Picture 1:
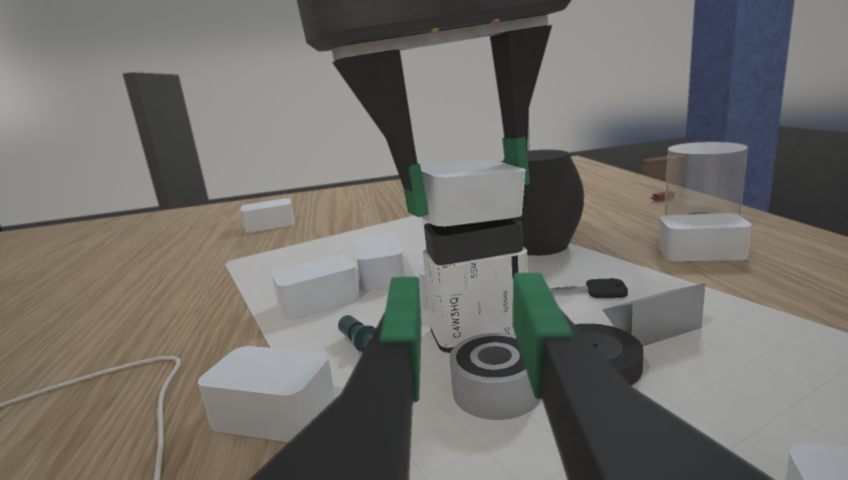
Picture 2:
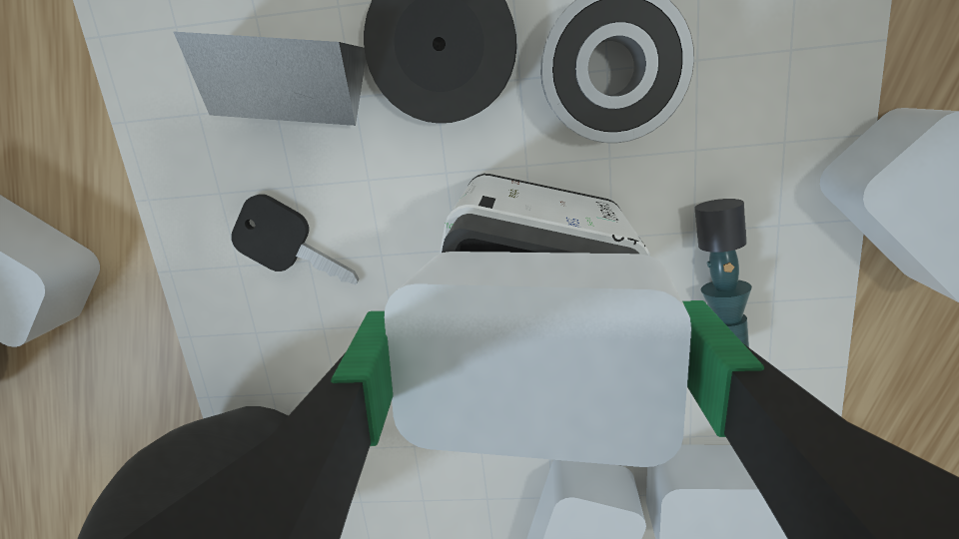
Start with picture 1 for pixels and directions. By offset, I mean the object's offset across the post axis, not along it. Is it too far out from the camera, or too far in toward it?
Too far out from the camera, 2 mm.
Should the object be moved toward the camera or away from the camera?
toward the camera
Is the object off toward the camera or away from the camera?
away from the camera
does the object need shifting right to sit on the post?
yes
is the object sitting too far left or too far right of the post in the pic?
too far left
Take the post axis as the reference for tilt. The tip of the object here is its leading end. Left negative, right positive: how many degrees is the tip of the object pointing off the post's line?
-7°
